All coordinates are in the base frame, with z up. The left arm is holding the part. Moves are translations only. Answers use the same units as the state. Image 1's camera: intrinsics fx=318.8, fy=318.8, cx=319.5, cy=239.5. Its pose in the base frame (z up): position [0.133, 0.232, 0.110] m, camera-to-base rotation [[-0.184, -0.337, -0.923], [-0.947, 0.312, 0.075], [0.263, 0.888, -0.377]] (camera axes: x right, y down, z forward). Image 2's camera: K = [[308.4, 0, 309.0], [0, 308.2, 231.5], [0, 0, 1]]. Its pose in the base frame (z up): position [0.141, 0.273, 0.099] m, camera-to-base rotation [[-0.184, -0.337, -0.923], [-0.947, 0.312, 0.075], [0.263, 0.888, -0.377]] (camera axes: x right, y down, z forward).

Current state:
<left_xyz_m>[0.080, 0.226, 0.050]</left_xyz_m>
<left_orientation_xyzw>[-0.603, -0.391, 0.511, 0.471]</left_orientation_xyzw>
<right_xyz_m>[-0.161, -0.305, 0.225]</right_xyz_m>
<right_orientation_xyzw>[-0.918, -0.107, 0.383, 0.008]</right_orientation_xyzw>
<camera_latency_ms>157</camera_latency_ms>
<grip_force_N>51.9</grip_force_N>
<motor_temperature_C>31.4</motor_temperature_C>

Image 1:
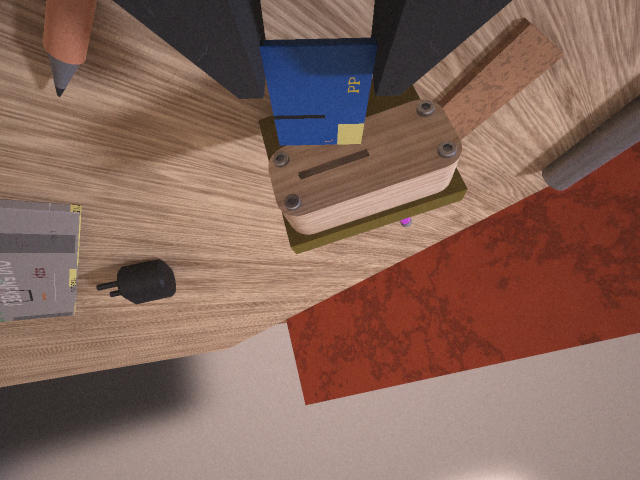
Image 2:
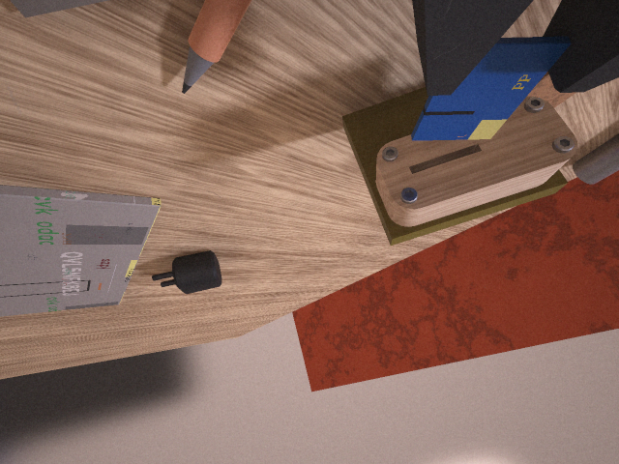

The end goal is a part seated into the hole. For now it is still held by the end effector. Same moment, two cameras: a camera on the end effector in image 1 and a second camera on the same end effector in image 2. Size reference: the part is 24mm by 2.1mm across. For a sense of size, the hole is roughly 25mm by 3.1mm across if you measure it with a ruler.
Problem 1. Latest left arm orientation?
[-0.603, -0.391, 0.511, 0.471]
